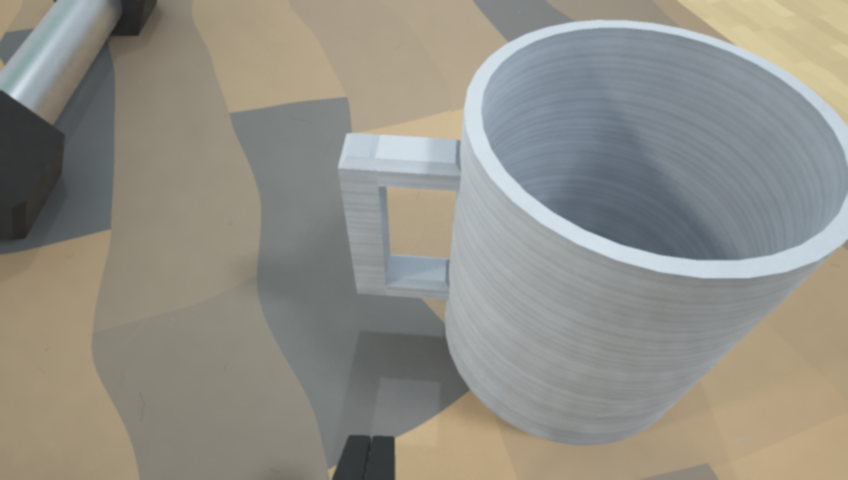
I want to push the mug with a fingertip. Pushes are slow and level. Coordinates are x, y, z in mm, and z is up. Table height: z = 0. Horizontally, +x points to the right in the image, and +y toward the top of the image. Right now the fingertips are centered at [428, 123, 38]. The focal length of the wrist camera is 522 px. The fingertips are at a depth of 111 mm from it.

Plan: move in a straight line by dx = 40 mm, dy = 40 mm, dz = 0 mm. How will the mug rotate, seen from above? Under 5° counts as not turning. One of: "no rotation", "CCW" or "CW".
no rotation
